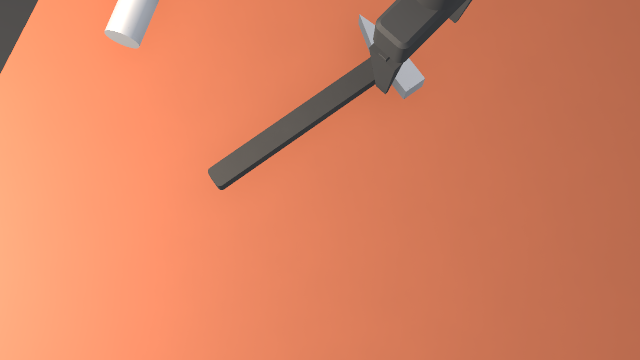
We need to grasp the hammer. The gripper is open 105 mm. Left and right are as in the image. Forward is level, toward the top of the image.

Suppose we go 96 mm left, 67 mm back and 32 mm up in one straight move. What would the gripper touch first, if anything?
Nothing
